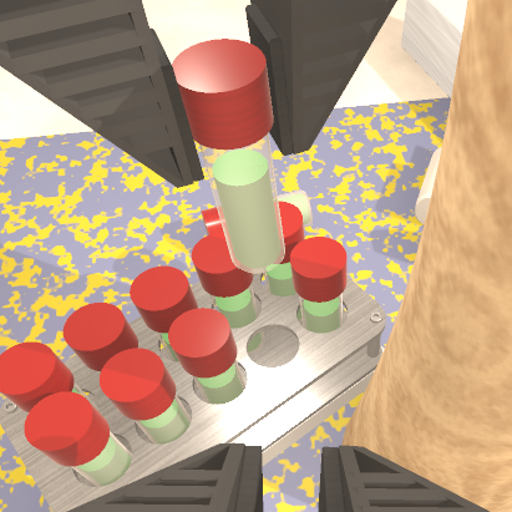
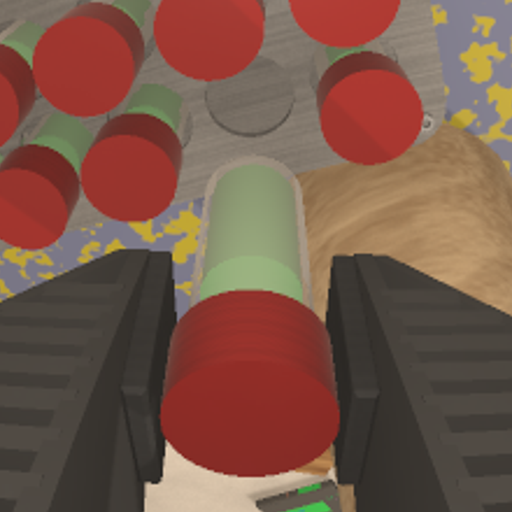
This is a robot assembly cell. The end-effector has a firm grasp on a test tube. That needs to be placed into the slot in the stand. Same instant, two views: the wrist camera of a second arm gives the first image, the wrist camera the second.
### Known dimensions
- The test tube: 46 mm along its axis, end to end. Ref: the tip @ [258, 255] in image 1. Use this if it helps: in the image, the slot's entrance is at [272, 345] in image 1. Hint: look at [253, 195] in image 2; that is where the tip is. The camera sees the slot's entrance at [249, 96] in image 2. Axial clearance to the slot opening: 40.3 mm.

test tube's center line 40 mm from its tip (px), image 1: [225, 96]
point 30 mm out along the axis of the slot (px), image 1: [258, 282]
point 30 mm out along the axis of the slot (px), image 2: [245, 160]
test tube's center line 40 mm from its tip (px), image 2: [250, 385]
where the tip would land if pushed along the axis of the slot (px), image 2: [256, 101]
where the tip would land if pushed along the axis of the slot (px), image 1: [277, 346]
